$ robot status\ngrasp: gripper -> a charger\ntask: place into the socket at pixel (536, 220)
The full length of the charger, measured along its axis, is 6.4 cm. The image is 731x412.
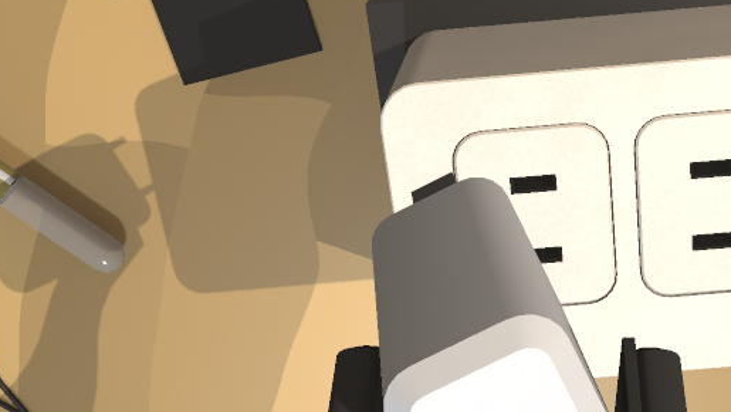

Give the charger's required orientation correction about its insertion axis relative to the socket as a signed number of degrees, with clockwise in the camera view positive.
19°

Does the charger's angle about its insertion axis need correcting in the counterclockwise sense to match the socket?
No.

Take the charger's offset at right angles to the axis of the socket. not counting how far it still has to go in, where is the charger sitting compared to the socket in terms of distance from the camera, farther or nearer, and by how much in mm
nearer, 9 mm

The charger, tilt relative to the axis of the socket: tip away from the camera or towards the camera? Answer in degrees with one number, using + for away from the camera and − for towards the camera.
1

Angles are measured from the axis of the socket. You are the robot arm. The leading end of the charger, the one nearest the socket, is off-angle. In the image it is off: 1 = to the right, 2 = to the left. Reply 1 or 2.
2

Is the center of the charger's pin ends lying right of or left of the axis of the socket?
Left

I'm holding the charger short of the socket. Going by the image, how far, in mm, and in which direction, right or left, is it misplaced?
13 mm, left
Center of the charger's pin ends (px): (454, 224)
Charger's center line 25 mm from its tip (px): (472, 293)
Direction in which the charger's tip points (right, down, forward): [-0.17, -0.42, 0.89]
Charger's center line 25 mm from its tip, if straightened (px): (443, 295)
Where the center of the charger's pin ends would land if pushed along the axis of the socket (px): (463, 165)
